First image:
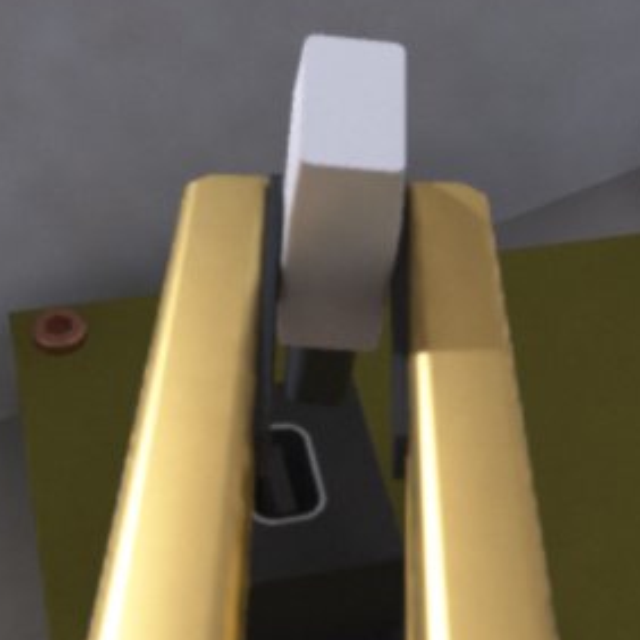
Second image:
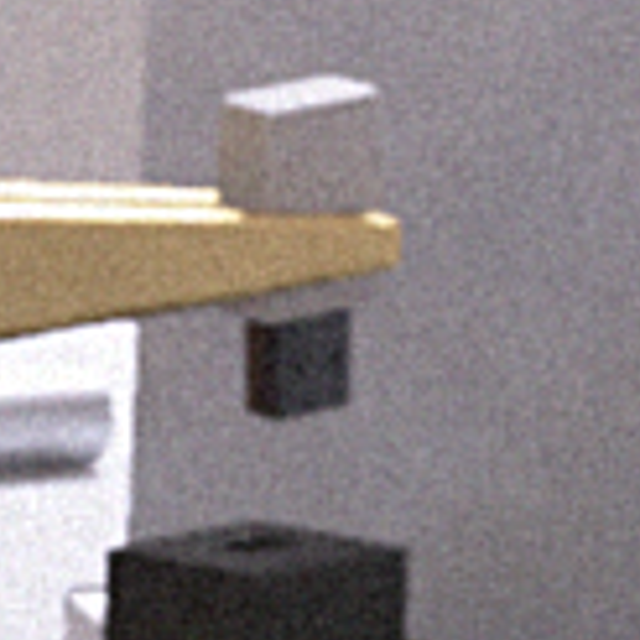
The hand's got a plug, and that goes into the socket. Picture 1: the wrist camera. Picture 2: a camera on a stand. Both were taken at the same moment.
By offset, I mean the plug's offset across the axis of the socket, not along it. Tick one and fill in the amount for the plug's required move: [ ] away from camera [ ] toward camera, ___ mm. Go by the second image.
Away from camera, 2 mm

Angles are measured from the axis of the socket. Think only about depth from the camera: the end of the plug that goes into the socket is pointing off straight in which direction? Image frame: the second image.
Away from the camera

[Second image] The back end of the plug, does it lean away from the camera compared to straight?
No

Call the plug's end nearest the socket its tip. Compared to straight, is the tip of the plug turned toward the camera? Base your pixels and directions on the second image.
No

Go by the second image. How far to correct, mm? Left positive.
3 mm

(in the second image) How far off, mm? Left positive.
-3 mm

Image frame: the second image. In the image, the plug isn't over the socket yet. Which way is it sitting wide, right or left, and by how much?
Right, 3 mm

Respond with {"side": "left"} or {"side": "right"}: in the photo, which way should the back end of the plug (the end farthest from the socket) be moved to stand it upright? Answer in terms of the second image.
{"side": "right"}

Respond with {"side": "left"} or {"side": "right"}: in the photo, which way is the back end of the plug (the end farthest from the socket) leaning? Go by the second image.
{"side": "left"}
